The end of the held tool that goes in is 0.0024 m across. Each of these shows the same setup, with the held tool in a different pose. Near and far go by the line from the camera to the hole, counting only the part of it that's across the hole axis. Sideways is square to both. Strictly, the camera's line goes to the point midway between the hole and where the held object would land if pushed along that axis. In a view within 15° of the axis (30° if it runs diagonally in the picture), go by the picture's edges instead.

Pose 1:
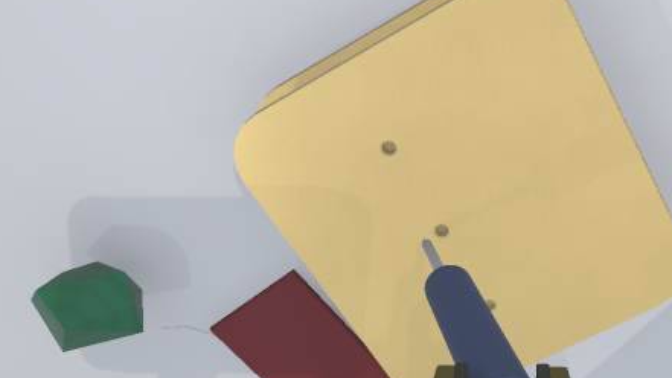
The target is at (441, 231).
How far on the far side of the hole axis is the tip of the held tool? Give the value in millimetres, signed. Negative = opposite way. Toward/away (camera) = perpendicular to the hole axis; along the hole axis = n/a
1.9
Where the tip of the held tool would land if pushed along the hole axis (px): (424, 236)
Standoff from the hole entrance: 1.7 mm

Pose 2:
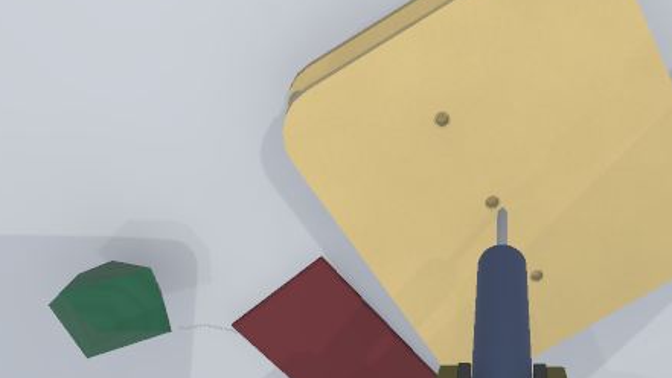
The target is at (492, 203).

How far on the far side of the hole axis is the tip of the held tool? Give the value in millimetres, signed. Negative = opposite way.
1.2
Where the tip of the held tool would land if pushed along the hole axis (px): (501, 204)
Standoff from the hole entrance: 1.8 mm

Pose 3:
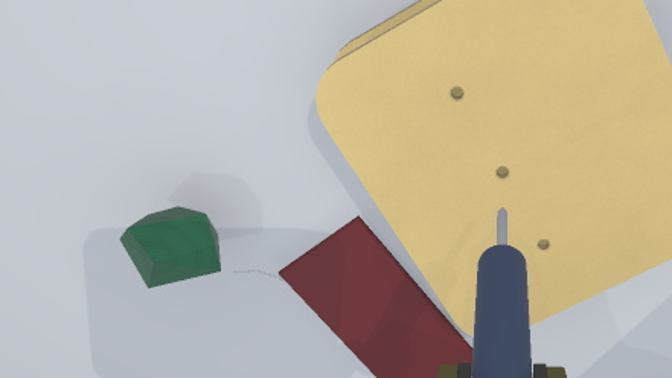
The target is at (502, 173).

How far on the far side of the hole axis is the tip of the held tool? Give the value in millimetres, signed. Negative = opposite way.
0.0
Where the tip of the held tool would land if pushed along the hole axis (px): (502, 173)
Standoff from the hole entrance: 23.4 mm

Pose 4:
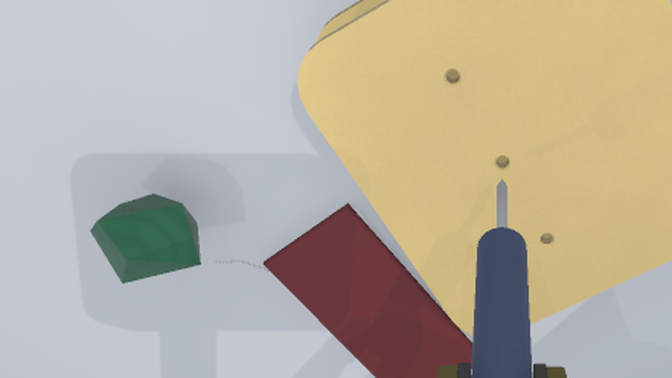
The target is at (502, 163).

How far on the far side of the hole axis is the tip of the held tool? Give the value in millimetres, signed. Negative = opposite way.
1.0
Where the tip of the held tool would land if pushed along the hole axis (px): (502, 167)
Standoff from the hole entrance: 7.5 mm

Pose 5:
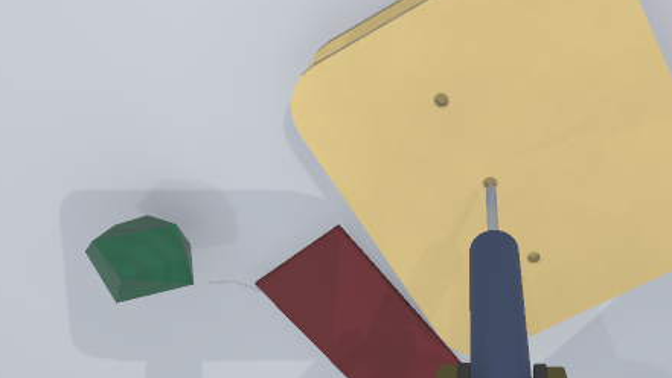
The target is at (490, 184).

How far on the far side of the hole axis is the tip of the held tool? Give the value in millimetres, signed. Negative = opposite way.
-4.2
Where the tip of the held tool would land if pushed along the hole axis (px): (490, 168)
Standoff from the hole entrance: 10.3 mm

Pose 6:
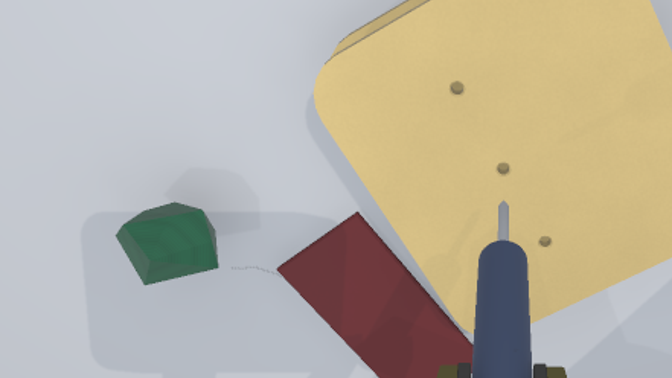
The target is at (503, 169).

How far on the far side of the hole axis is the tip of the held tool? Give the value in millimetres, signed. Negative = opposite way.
0.0
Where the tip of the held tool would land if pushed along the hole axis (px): (503, 169)
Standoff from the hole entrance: 20.7 mm

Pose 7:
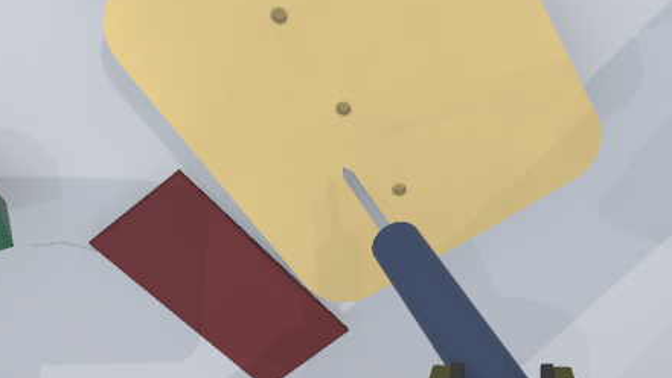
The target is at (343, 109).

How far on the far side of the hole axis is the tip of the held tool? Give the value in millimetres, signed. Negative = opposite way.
9.2
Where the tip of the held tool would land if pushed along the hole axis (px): (342, 148)
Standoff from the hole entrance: 11.0 mm

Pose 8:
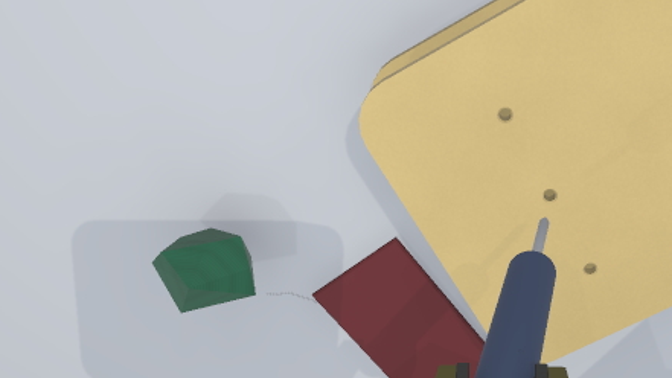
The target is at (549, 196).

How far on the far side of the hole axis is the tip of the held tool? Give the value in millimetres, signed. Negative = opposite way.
-0.2
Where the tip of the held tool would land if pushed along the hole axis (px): (543, 196)
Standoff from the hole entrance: 13.7 mm
